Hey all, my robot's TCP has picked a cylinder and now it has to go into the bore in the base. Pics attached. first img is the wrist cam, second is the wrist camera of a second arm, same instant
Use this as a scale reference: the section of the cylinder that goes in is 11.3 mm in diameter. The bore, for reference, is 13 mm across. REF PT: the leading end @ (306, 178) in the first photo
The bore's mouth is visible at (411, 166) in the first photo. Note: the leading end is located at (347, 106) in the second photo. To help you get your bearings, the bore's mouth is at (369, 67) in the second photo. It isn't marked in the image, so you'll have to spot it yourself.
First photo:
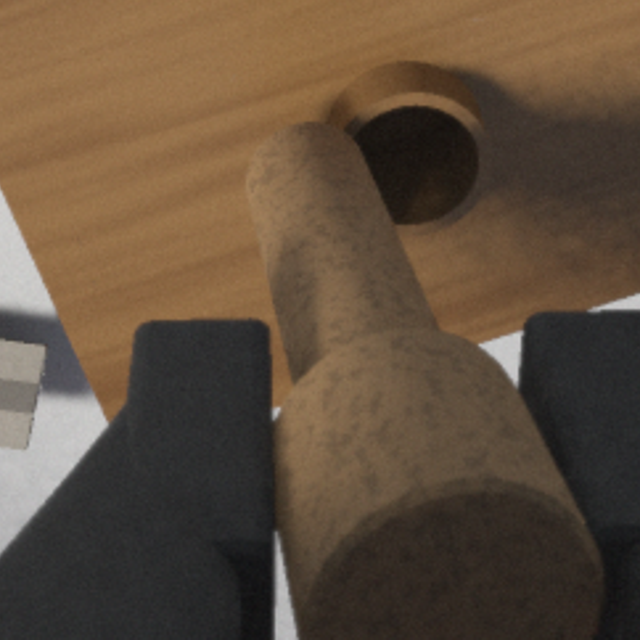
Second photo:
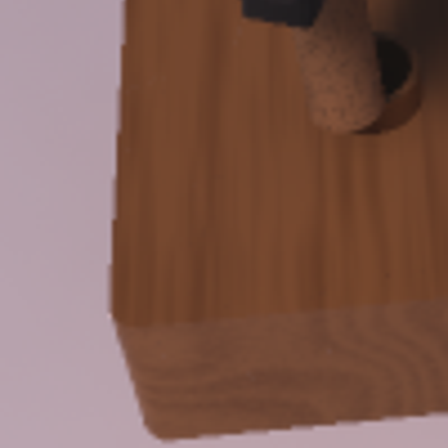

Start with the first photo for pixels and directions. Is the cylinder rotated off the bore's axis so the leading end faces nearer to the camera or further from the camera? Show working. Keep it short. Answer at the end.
If it were straight, the cylinder would be seen about 31° from end-on
It's seen about 27° from end-on
Its tail end leans 31 - 27 = 4° nearer to the camera, so its leading end points further from the camera
Final answer: further

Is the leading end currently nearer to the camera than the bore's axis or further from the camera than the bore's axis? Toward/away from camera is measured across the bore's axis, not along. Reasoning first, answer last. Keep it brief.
The first photo: leading end at (306, 178), bore at (411, 166)
The second photo: leading end at (347, 106), bore at (369, 67)
Let g be the gap along the axis, d the offset away from the first photo's camera, and s the offset to the right in the first photo
s ≈ -10.0 mm
In the first photo it looks -1.0 mm out along the axis: 0.52 g + 0.85 d + 0.06 s = -1.0
In the second photo it looks -5.3 mm out along the axis: 0.67 g - 0.16 d + 0.72 s = -5.3
Solving: g = 2.4 mm, d = -1.9 mm
Final answer: nearer

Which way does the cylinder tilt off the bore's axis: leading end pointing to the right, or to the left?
left
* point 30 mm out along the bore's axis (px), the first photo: (458, 379)
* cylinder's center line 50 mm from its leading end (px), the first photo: (438, 568)
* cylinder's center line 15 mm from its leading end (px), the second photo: (331, 28)
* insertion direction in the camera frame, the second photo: [0.02, 0.67, 0.74]
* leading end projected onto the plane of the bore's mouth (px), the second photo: (348, 116)
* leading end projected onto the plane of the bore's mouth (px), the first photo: (305, 165)
